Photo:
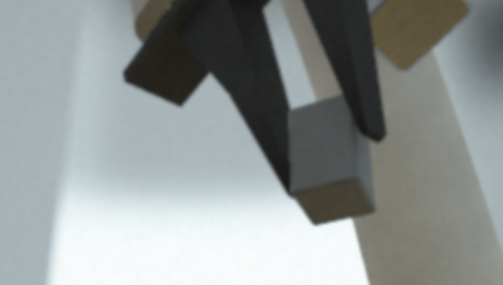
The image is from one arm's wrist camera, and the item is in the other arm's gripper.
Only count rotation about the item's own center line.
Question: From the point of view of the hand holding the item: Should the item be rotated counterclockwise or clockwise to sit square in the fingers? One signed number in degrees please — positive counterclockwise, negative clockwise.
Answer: -27
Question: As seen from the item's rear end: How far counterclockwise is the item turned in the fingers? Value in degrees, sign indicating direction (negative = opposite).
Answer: +27
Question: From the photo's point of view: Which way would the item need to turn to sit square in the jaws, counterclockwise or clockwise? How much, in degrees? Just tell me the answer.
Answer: 27 degrees counterclockwise
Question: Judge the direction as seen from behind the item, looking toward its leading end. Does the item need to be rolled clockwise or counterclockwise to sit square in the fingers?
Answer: Clockwise
